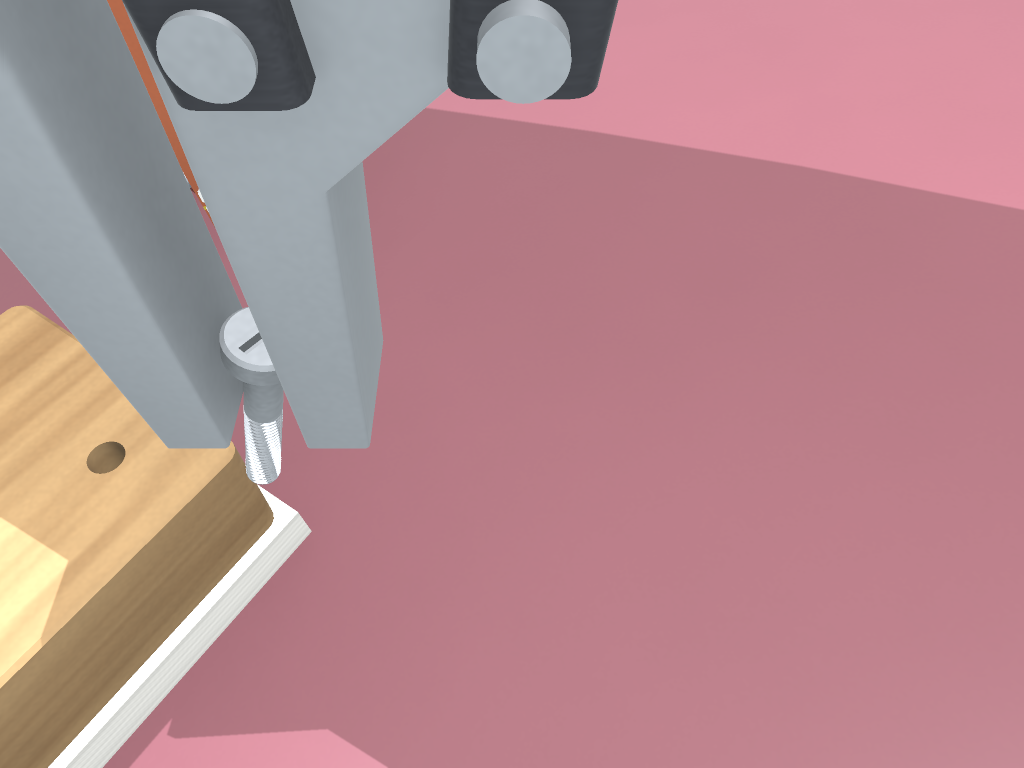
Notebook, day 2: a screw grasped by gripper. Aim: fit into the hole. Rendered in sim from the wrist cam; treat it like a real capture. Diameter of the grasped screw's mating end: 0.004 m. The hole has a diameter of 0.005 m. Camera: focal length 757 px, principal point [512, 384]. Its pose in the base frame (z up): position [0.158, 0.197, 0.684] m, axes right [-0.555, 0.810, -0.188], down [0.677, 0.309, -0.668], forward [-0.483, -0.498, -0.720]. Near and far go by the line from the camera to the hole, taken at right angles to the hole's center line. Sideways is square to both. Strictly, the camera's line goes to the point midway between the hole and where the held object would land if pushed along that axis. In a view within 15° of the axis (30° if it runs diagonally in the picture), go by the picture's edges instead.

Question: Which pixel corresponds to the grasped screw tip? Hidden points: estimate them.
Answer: [263, 470]
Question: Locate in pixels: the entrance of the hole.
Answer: [106, 457]
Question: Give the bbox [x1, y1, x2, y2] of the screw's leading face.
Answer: [245, 455, 280, 485]
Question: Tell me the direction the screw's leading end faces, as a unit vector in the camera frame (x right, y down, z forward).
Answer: [-0.26, 0.55, 0.79]
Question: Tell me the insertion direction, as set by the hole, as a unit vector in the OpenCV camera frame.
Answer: [0.00, 0.58, 0.81]
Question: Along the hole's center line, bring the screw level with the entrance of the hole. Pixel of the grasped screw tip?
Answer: [283, 506]
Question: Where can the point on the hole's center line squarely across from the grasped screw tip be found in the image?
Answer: [72, 419]
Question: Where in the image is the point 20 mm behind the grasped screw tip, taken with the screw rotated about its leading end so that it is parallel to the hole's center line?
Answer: [208, 370]
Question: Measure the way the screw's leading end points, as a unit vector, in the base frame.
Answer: [0.13, -0.44, -0.89]
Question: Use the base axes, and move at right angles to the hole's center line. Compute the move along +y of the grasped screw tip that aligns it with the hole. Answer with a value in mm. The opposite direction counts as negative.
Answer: -24.3
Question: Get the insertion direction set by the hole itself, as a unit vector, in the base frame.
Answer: [0.00, -0.23, -0.97]
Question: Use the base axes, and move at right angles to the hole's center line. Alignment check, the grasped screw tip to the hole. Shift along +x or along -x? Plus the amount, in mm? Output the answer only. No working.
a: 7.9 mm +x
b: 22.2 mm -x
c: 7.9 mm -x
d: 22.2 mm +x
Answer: a
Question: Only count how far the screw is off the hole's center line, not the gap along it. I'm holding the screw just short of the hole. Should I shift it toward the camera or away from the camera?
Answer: I should shift it away from the camera.
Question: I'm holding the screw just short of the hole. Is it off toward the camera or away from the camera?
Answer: It's off toward the camera.
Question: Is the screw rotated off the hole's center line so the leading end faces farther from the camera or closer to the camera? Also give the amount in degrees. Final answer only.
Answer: Farther, 11°
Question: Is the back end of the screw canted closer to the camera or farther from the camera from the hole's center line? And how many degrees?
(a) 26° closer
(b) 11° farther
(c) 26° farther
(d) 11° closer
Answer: d
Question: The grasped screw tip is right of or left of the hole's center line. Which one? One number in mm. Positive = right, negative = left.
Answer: 14.0
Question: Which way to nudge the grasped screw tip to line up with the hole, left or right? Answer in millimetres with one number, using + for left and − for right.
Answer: 14.0
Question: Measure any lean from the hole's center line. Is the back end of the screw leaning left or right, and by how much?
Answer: Right, 11°
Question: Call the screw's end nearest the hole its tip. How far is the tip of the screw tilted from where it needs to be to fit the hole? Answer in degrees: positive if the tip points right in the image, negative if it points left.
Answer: -11°
